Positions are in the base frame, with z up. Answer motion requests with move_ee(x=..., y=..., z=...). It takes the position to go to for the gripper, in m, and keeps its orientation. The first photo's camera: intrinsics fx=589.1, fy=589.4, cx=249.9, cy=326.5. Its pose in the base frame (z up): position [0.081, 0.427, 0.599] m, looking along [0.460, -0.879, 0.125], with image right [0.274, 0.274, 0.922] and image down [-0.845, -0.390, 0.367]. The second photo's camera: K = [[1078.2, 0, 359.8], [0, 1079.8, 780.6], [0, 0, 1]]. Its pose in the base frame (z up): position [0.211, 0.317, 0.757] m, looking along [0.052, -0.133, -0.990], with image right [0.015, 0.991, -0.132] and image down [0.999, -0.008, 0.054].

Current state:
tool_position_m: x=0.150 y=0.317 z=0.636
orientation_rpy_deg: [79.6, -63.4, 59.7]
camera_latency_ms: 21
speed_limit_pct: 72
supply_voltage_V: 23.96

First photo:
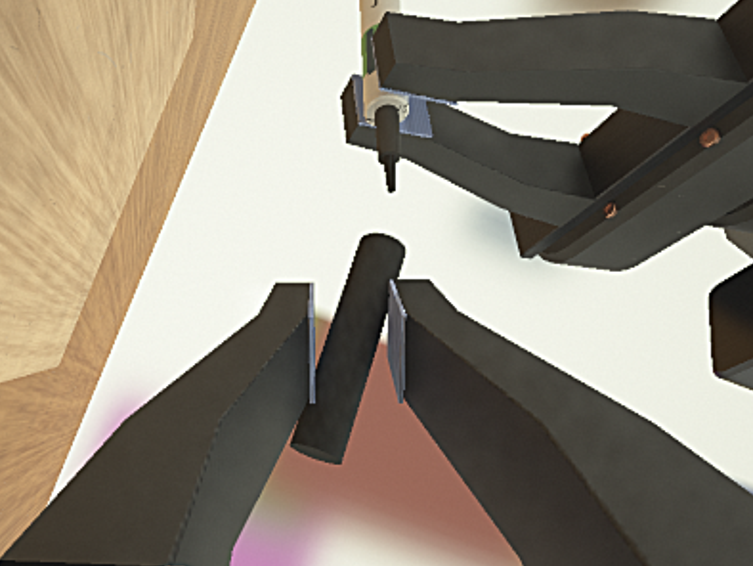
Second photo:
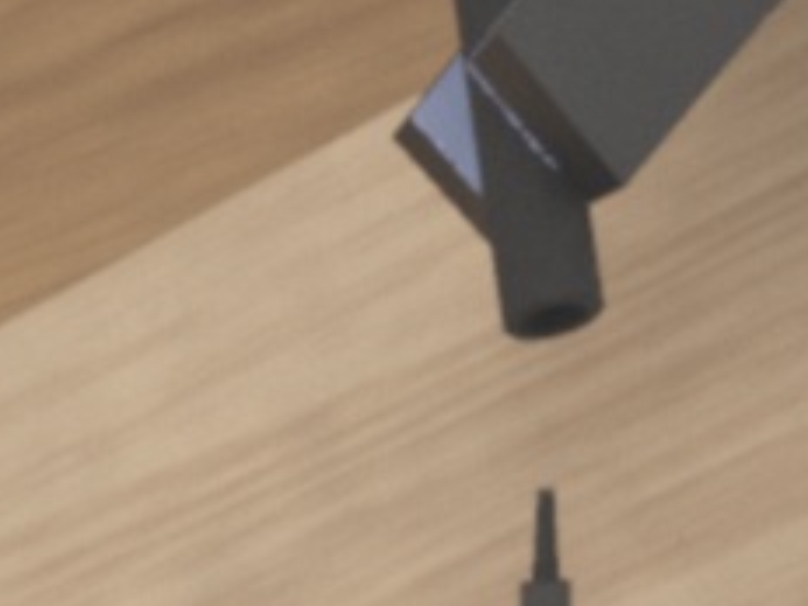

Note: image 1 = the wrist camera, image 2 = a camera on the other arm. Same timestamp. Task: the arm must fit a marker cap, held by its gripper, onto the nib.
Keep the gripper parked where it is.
move_ee(x=0.150, y=0.317, z=0.636)
